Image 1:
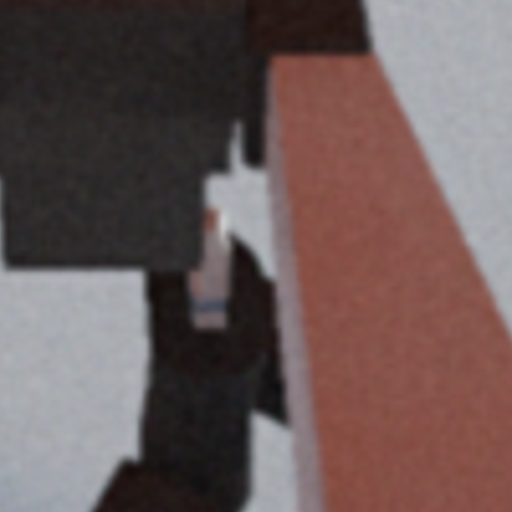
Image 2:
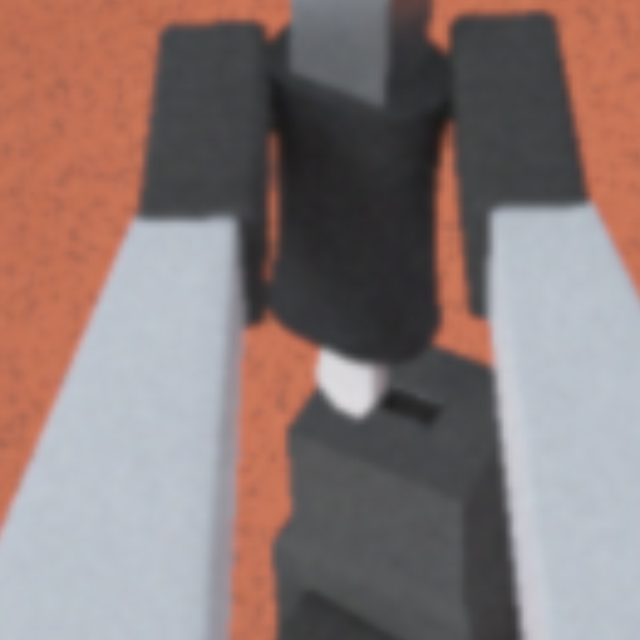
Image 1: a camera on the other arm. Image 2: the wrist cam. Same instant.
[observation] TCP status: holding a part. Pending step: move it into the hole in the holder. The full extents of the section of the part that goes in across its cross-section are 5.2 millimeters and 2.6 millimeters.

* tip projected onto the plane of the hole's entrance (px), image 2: (354, 473)
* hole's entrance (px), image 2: (411, 405)
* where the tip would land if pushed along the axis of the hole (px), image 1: (216, 159)

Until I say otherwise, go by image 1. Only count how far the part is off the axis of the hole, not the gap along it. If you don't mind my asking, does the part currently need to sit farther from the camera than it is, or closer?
closer

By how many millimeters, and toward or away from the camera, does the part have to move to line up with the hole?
1.5 mm toward the camera.

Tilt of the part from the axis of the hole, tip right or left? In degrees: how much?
0°
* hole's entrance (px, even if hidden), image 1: (102, 169)
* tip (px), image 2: (351, 406)

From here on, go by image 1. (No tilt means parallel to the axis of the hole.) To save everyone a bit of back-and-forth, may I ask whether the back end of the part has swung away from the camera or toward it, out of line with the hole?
Toward
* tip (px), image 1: (212, 218)
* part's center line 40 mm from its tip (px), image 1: (194, 466)

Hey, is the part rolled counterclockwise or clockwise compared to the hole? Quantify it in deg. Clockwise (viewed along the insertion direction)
clockwise, 2°

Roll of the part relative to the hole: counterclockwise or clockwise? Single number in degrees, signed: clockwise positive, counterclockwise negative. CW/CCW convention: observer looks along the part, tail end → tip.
2
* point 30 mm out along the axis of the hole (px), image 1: (102, 360)

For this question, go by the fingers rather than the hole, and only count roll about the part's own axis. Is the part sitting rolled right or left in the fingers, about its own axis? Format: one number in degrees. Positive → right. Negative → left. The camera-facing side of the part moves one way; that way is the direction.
31
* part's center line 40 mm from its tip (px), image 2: (361, 42)
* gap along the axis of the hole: 8.6 mm
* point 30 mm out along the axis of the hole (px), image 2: (408, 157)
